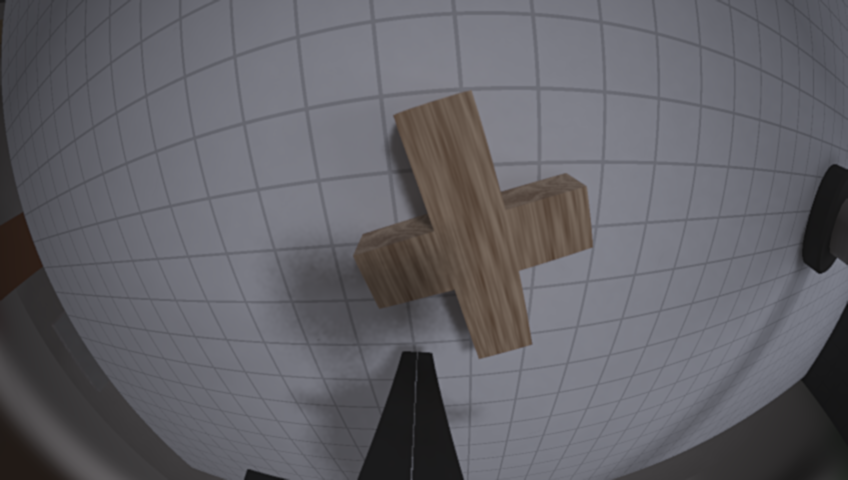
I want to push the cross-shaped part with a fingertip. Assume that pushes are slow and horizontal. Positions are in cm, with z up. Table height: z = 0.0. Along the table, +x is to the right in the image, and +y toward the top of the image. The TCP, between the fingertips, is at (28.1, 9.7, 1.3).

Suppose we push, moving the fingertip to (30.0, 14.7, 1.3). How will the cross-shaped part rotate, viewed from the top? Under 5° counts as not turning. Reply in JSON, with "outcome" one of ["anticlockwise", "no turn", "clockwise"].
{"outcome": "no turn"}

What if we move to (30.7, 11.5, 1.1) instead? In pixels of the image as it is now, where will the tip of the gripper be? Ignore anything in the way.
(484, 320)

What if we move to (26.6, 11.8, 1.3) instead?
(378, 316)

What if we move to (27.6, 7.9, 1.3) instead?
(407, 381)
